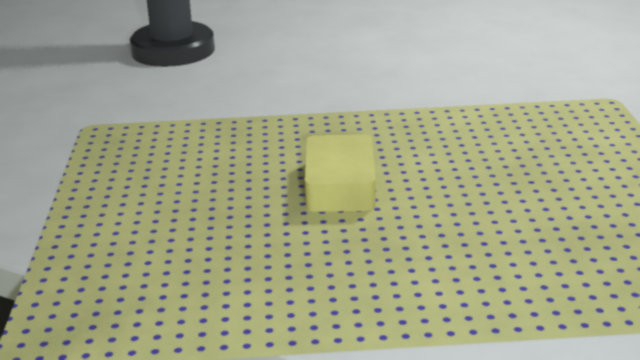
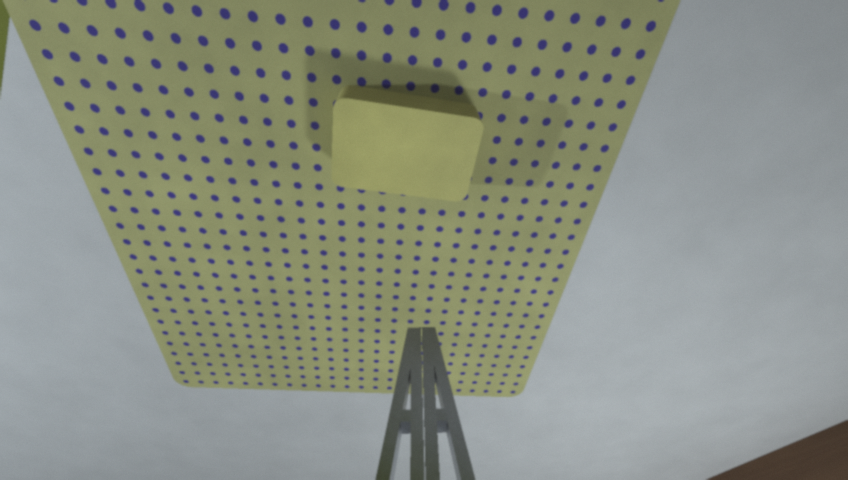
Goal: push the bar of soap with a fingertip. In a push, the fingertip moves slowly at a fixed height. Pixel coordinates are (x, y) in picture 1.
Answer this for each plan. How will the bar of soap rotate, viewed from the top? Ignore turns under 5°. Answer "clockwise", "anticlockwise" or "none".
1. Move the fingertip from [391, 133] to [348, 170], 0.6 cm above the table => none
